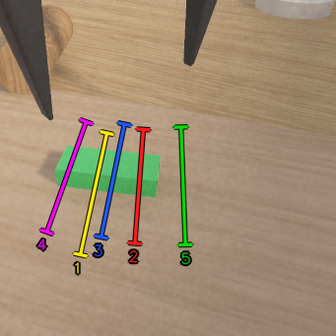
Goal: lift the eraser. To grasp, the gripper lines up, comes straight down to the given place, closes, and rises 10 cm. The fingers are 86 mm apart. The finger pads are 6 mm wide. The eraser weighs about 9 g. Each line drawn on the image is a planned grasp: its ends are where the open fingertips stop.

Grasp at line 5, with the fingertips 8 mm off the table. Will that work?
No.
